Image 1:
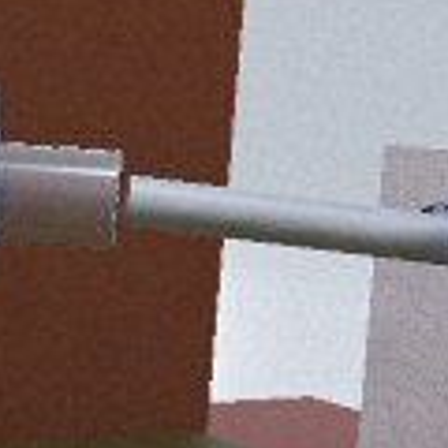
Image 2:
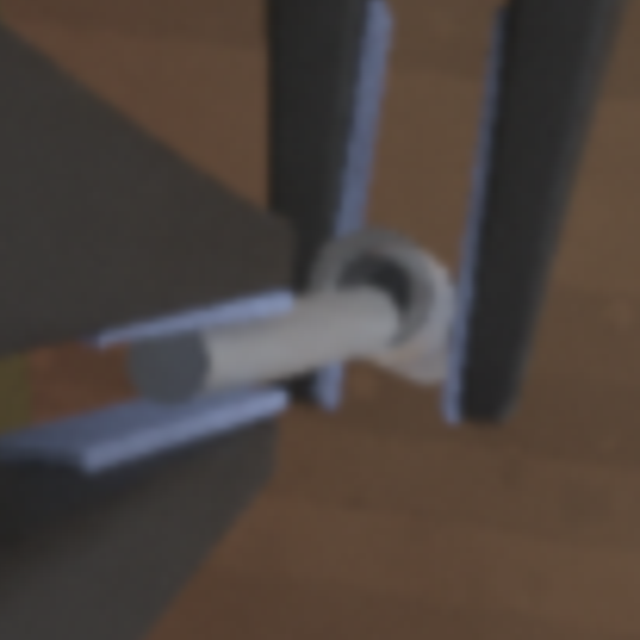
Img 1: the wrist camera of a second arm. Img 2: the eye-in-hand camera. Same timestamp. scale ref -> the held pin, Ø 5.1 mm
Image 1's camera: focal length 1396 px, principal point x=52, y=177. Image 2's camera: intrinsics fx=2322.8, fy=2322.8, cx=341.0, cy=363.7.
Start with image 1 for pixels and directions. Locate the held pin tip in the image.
x=126, y=200
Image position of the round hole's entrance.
x=117, y=201
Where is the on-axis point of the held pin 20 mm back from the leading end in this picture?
x=320, y=224
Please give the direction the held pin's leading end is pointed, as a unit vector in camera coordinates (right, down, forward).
[-0.99, -0.13, -0.07]
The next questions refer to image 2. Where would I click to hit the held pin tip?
x=364, y=320
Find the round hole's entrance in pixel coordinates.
x=371, y=290
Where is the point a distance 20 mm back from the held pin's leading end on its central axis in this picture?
x=296, y=334
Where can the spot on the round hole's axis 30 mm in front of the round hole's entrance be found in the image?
x=300, y=243
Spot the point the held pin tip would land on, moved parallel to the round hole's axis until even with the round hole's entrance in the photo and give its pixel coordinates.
x=366, y=321
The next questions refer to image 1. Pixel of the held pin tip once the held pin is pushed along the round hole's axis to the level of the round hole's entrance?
x=117, y=199
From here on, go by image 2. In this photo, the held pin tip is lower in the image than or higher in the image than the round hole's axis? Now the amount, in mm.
2.4 mm lower
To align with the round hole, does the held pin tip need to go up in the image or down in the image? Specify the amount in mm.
2.4 mm up
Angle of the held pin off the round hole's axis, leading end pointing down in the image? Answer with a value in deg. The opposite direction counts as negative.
-8
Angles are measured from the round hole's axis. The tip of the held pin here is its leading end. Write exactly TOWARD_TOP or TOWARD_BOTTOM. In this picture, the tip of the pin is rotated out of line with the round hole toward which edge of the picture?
TOWARD_TOP
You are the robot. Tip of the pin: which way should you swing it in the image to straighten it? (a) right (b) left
b
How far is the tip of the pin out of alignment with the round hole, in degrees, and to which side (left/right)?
5 degrees, right
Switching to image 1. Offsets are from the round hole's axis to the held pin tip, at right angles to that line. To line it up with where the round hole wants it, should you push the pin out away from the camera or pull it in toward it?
Pull in
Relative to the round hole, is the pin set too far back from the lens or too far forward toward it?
Too far back from the lens, 2.4 mm.
